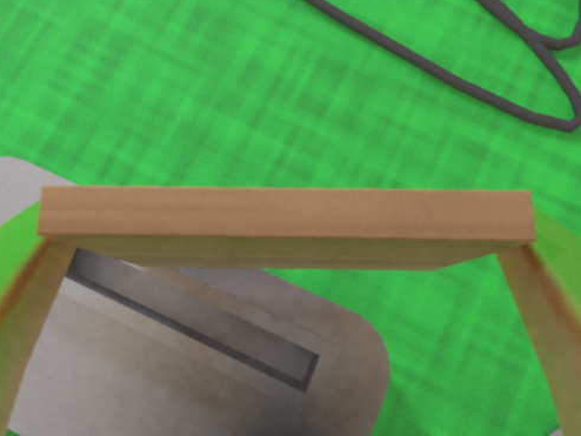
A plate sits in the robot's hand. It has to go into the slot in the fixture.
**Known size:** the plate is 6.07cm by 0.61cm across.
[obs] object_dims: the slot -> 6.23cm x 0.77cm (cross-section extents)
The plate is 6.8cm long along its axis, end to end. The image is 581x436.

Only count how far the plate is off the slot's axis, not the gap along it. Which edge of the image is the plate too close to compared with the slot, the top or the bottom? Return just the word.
top
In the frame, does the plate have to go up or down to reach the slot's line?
It has to go down in the frame.
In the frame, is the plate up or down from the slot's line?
It's up from the line in the frame.
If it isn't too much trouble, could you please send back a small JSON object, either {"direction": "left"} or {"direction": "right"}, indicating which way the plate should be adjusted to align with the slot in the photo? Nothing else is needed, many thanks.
{"direction": "left"}
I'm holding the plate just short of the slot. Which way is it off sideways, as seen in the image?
Right.
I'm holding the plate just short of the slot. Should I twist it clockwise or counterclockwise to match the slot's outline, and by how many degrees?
Clockwise, 23 degrees.
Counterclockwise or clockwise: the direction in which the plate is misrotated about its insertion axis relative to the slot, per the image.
counterclockwise
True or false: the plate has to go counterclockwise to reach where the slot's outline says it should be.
False.
